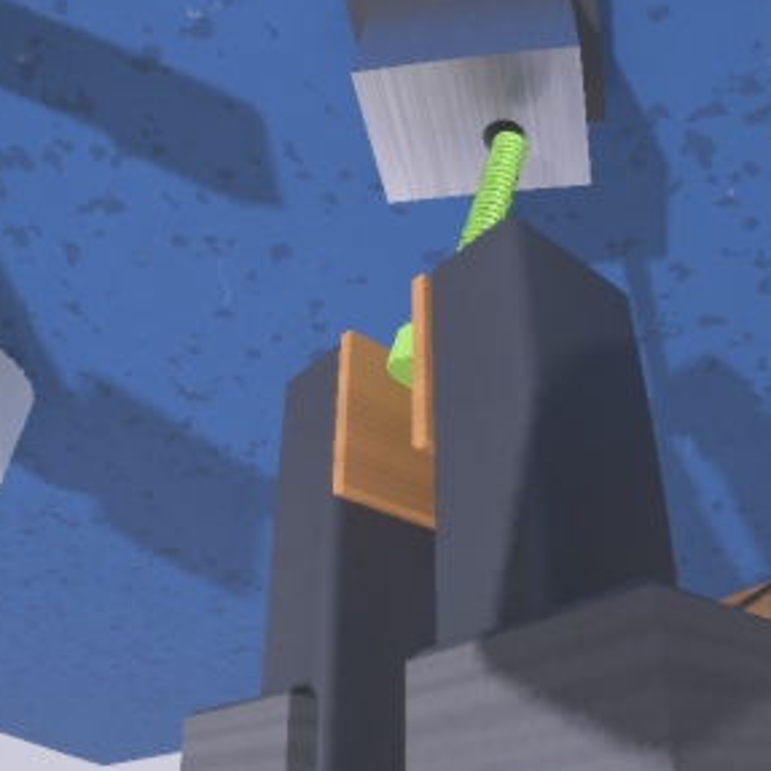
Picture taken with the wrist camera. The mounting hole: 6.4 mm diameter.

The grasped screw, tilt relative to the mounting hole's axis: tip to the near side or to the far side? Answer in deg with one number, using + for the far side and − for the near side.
-14

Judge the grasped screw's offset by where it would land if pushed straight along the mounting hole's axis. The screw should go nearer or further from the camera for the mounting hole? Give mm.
Further, 2.5 mm.

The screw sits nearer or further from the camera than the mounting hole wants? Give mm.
Nearer, 2.5 mm.

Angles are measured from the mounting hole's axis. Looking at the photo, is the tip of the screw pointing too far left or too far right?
It's pointing too far right.

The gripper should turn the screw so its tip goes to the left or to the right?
So the tip goes to the left.
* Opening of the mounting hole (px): [504, 137]
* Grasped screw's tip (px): [511, 142]
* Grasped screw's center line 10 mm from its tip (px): [494, 197]
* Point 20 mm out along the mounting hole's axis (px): [504, 224]
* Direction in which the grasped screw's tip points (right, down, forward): [0.29, -0.89, 0.36]
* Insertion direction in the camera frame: [0.08, -0.79, 0.60]
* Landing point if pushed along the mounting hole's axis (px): [511, 123]
